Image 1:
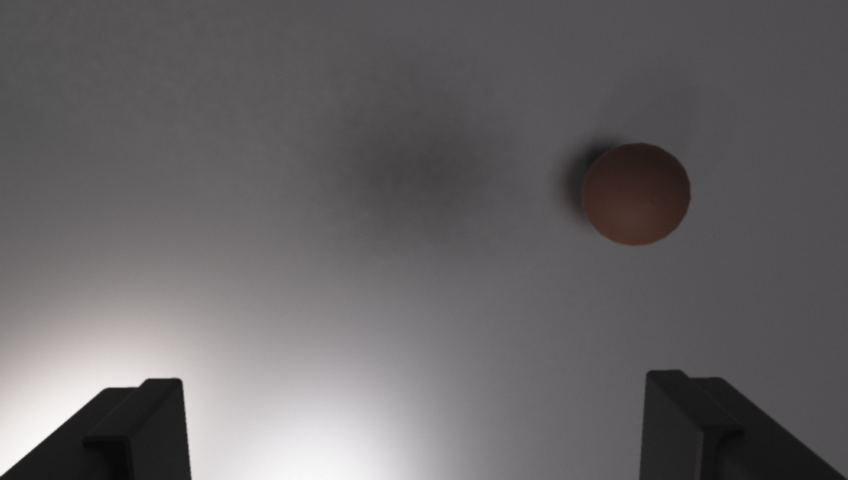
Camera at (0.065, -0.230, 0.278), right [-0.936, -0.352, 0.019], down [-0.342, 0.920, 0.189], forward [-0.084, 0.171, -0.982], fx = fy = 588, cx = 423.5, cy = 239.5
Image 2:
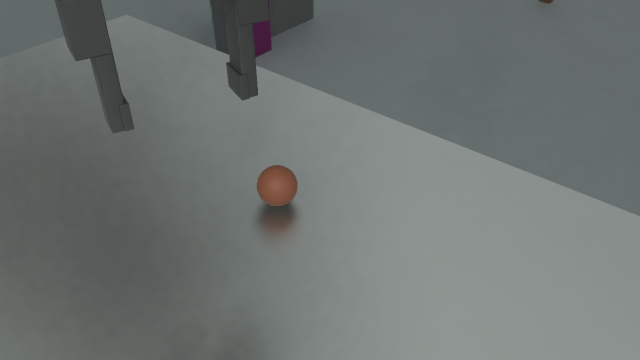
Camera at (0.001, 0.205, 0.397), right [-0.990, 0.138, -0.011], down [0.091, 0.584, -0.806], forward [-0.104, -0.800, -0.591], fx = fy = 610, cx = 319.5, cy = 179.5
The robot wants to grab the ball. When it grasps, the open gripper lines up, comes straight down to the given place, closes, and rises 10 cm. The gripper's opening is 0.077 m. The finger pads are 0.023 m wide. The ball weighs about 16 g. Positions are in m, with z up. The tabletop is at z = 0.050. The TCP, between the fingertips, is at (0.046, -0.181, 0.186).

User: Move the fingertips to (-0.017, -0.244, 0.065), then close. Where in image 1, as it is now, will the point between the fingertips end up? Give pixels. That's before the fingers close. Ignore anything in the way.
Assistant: (637, 170)

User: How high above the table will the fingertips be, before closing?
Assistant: 0.015 m

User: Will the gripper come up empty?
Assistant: No.
